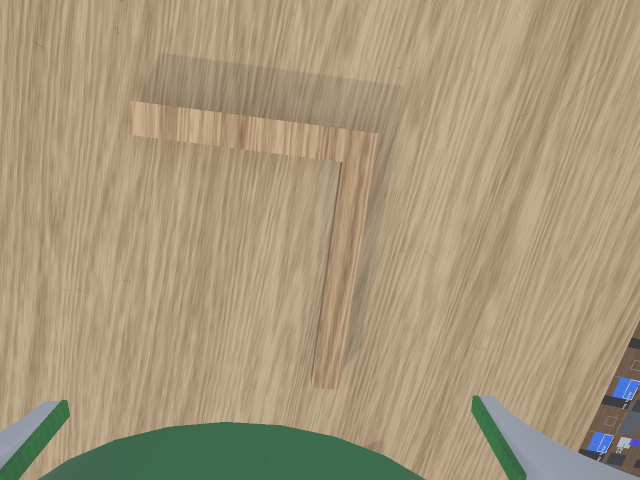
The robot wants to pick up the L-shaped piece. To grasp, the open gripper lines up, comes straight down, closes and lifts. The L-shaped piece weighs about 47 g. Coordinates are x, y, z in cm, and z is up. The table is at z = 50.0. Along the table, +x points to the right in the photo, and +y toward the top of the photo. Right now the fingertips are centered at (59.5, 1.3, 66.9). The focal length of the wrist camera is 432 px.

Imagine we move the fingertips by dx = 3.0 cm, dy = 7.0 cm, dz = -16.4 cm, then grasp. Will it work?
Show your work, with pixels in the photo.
Open fingertips: (254, 122) and (433, 122)
Their height above the table: 0.4 cm
Way in: a finger hits the L-shaped piece at (250, 126).
Answer: No

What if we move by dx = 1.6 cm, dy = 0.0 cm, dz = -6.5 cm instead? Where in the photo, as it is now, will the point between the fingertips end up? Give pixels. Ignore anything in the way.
(325, 303)

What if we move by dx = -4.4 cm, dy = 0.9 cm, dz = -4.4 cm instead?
(157, 306)

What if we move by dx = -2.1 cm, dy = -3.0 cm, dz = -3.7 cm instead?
(226, 411)
